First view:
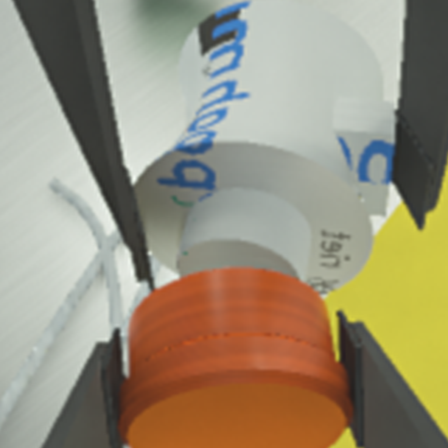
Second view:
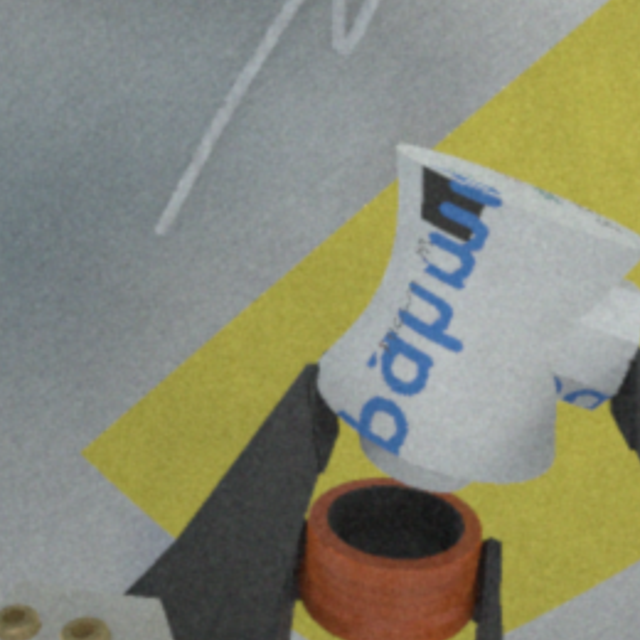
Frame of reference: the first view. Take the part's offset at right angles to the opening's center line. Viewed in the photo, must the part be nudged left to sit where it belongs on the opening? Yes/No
Yes

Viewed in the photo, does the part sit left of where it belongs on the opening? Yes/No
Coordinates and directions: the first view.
No

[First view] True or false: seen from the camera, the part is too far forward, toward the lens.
False

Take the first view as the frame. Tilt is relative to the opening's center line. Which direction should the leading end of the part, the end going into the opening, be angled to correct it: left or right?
right
